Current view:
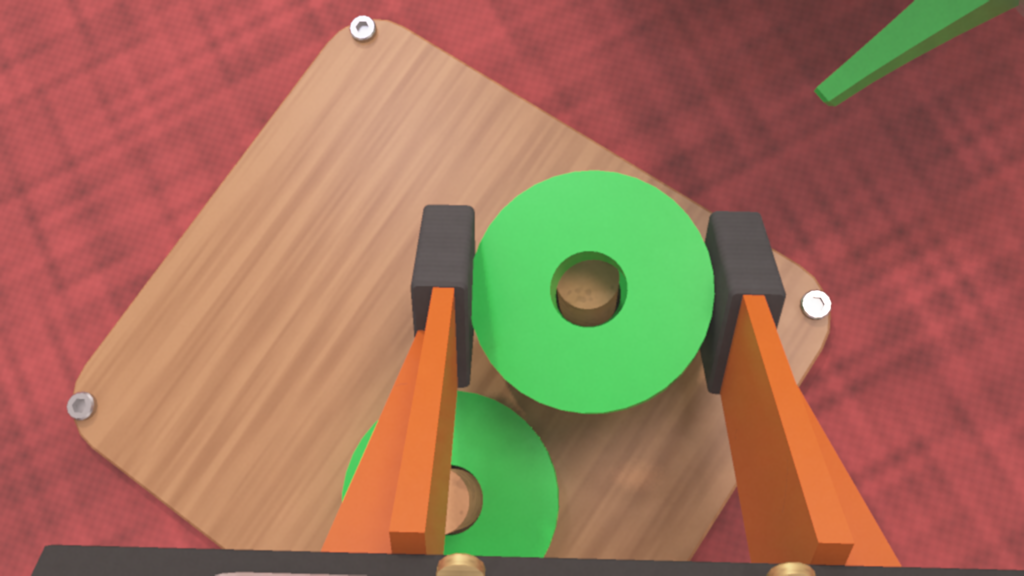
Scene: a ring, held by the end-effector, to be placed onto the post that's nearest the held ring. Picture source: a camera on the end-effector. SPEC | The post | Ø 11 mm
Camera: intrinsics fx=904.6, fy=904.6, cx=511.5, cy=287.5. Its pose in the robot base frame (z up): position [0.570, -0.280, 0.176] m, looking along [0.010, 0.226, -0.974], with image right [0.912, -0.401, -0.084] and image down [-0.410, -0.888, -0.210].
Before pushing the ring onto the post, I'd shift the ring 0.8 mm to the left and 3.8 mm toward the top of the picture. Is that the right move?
Not yet. Tilt the ring's upper end 5 degrees to the right and 3 degrees toward the top of the picture, pivoting on its leading end. Then make that move, and slide it straight on.

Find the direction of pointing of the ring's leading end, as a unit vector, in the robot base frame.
[0.10, 0.01, -0.99]

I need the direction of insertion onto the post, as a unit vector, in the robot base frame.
[0.00, 0.00, -1.00]

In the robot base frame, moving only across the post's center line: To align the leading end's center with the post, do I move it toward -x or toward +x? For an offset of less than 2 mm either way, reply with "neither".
neither

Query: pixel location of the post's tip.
x=587, y=277

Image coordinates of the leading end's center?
x=592, y=296

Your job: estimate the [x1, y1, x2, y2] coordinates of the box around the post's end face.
[555, 246, 619, 308]

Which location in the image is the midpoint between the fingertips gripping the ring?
x=587, y=260

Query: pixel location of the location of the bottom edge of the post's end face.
x=587, y=308

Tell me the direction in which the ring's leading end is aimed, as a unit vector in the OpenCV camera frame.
[0.17, 0.16, 0.97]

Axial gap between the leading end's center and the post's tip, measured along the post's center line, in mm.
Unclear from nearly end-on: probably 0 to 11 mm. A side view would help.

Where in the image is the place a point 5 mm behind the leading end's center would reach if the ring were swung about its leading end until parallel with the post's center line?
x=592, y=289

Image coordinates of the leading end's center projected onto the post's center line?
x=587, y=274

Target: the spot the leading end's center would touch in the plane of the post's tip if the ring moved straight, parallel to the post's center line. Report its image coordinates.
x=592, y=299
